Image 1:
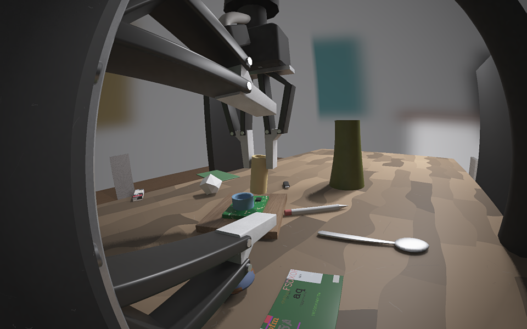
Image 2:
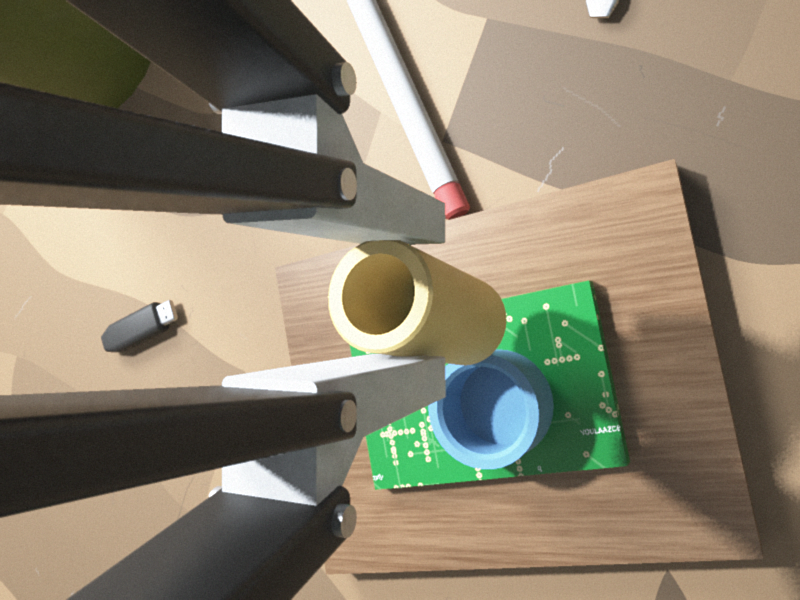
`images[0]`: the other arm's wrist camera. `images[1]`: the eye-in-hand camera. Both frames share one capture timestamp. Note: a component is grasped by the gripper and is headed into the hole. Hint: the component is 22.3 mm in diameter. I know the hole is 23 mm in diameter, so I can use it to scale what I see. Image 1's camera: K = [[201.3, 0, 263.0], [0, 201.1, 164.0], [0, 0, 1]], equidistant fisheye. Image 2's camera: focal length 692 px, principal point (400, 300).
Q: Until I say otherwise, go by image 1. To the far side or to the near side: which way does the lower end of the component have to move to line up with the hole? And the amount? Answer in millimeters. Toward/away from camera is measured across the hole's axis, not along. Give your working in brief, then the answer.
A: Image 1: leading end at (258, 191), hole at (242, 195)
Image 2: leading end at (463, 321), hole at (481, 411)
Let g be the gap along the axis, d the offset away from image 1's camera, and s the offset to the right in image 1
s ≈ 21.9 mm
In image 1 it looks 4.3 mm out along the axis: 0.94 g + 0.33 d - 0.01 s = 4.3
In image 2 it looks -5.1 mm out along the axis: 0.36 g + 0.93 d + 0.03 s = -5.1
Solving: g = 8.1 mm, d = -9.3 mm
Final answer: Far side, 9.3 mm
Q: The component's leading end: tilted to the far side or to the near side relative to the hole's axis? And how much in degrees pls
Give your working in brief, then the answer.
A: If it were straight, the component would be seen about 72° from end-on
It's seen about 68° from end-on
Its rear end leans 72 - 68 = 4° to the near side, so its leading end points to the far side
Final answer: Far side, 4°
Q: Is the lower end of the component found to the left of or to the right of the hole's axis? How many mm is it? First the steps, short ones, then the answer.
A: Leading end at (258, 191), hole at (242, 195)
Gap along the axis ≈ 8.1 mm
Pushed straight in, it lands at (258, 197)
Its miss has a component of 16.0 px right
Scale that way ≈ 0.73 px/mm
Offset = 16.0 / 0.73 = 21.9 mm
Final answer: Right, 21.9 mm
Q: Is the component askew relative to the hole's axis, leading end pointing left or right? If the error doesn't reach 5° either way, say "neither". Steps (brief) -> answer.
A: Leading end at (258, 191)
30 mm back along its center line: (259, 169)
If it were straight, that would be at (256, 169)
The difference has a component of 2.7 px right
At about 0.77 px/mm, that's 2.7 / 0.77 = 3.5 mm
Its rear end leans asin(3.5 / 30) = 7° that way, so its leading end points left
Final answer: Left
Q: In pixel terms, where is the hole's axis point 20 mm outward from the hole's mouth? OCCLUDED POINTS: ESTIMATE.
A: (241, 182)
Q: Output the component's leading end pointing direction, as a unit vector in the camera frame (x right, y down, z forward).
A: [-0.07, 0.97, 0.24]
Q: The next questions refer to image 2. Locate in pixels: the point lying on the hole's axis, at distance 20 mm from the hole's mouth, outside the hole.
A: (453, 423)
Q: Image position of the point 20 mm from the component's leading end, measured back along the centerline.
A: (433, 311)
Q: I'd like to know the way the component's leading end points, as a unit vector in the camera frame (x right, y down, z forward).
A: [0.43, 0.13, 0.89]
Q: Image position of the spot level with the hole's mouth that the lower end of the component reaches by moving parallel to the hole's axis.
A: (474, 320)
